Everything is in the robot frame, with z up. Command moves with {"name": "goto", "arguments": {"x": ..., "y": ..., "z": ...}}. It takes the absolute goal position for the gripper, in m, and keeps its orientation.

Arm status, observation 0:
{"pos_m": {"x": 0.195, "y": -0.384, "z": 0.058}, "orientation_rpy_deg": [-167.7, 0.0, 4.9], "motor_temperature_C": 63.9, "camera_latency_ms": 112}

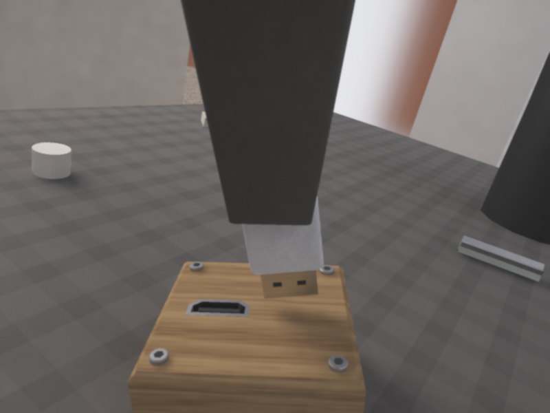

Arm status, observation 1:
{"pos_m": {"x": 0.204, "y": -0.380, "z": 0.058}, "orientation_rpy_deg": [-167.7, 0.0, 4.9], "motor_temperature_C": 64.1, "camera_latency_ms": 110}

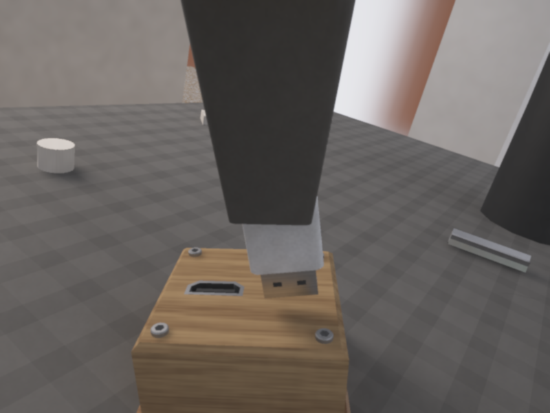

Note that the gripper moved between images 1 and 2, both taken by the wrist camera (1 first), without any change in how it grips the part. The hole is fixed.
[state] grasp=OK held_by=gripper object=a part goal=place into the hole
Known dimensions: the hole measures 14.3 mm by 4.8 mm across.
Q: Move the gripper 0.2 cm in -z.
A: {"name": "goto", "arguments": {"x": 0.204, "y": -0.380, "z": 0.056}}
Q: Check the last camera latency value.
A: 110 ms
